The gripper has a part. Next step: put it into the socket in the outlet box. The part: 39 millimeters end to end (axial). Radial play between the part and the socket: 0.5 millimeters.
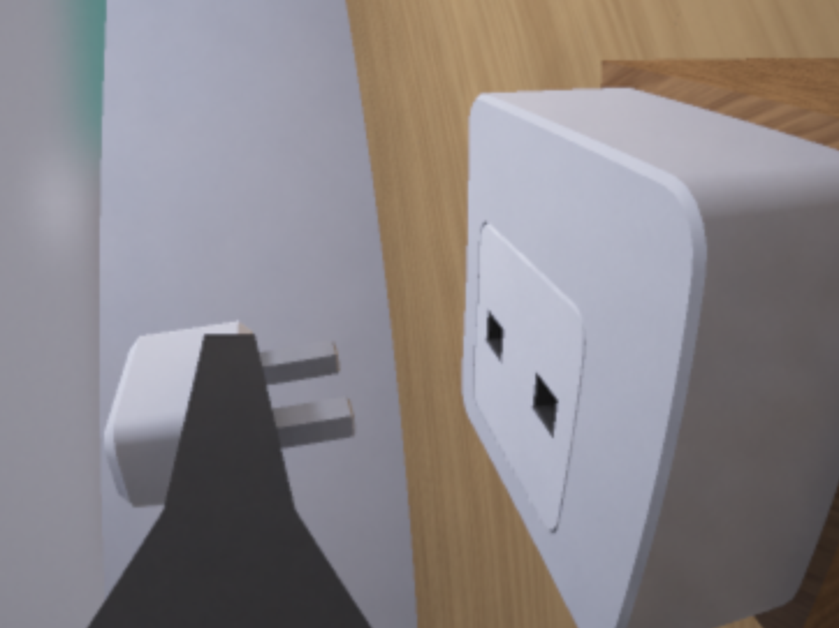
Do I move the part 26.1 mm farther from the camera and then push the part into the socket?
Not yet. That move goes the wrong way. Tilt the part's rear end 5 degrees up in the image and 4 degrees closer to the camera, pivoting on its leading end. Shift the part 26.1 mm closer to the camera. Then push it straight in.

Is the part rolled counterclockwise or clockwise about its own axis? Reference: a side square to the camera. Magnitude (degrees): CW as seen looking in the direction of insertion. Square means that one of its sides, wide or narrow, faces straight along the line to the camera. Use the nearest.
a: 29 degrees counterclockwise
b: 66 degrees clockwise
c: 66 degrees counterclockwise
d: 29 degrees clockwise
d
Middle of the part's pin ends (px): (344, 383)
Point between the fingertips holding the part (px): (229, 397)
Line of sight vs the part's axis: 87 degrees
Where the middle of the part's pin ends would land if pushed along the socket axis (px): (469, 371)
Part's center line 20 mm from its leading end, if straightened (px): (228, 391)
